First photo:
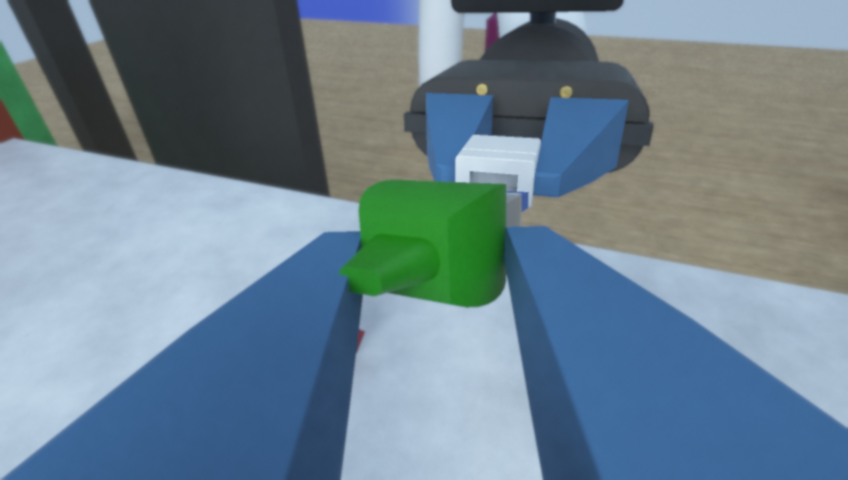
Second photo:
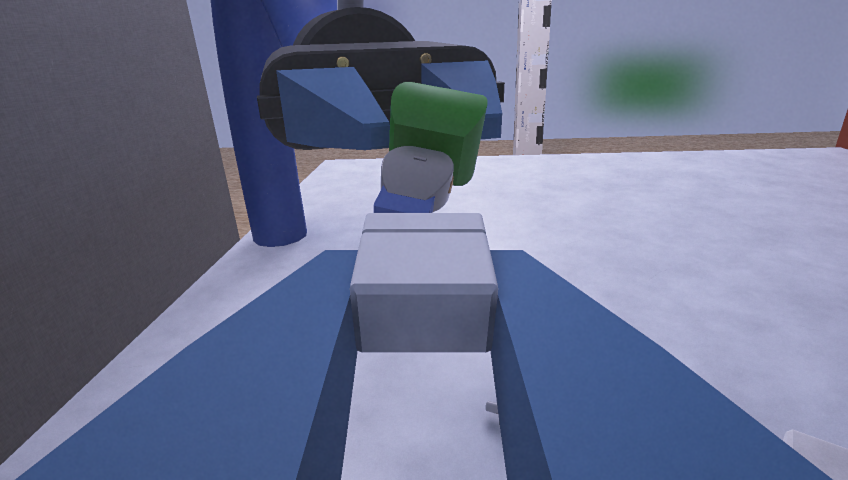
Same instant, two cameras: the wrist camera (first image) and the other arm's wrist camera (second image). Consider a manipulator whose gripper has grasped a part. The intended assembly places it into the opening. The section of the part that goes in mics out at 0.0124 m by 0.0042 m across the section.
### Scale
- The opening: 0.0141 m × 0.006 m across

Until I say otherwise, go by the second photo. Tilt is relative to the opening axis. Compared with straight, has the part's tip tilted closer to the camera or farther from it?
Farther from the camera.
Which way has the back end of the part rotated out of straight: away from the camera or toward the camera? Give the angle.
Toward the camera, 10°
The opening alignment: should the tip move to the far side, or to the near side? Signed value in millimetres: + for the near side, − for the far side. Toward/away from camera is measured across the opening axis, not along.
0
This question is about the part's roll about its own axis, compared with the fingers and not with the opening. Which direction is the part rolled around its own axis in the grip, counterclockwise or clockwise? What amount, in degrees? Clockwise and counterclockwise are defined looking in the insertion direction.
Counterclockwise, 1°
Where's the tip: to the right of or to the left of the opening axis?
Left
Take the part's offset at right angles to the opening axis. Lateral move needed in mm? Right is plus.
5 mm
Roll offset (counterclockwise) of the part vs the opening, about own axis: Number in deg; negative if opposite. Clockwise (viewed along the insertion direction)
6
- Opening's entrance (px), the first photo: (493, 182)
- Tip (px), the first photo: (506, 198)
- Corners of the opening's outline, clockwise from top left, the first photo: (469, 170), (518, 174), (516, 194), (469, 189)
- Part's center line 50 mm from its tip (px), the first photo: (410, 252)
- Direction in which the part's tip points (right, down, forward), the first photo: [0.50, -0.27, 0.83]
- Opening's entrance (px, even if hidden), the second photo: (424, 243)
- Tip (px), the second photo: (399, 218)
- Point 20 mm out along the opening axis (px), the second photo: (424, 198)
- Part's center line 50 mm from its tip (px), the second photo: (443, 116)
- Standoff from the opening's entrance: 11 mm
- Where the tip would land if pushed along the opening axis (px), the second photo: (397, 243)
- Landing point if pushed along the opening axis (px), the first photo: (511, 184)
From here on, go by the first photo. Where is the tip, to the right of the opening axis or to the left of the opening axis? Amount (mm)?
Right, 5 mm
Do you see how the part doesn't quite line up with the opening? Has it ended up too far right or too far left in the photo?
It's ended up too far right.
